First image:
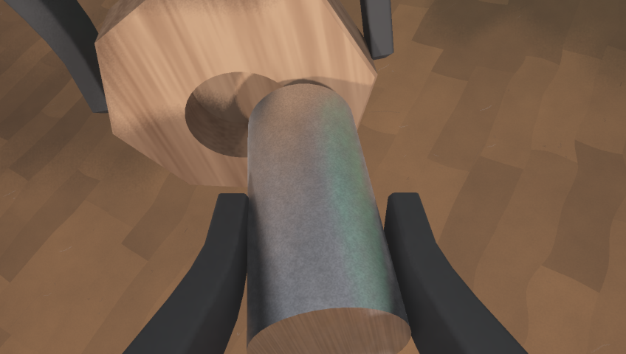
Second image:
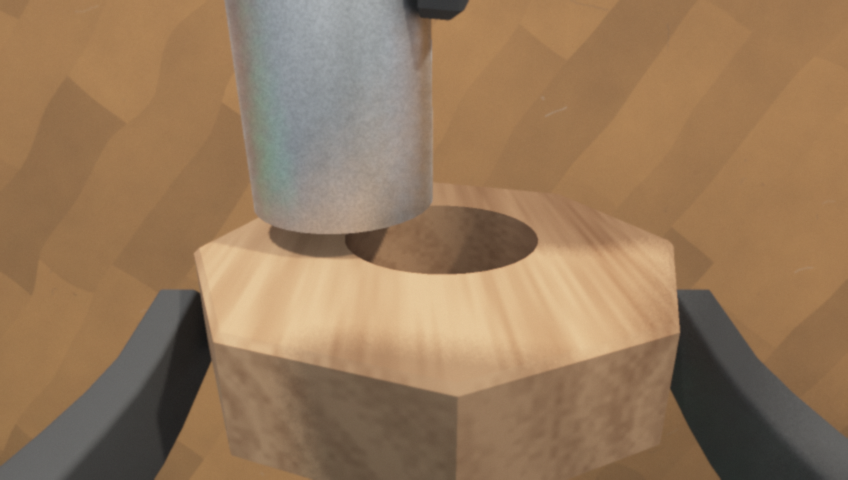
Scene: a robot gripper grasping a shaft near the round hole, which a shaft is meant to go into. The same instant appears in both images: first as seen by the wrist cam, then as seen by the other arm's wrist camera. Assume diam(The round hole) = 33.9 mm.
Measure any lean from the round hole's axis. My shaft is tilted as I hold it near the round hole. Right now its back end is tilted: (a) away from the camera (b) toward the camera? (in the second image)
b

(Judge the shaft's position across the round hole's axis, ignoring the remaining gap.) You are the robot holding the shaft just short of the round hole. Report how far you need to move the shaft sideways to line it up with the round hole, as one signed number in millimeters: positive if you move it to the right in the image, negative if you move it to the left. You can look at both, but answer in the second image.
+16.9 mm

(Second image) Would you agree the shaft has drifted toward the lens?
No
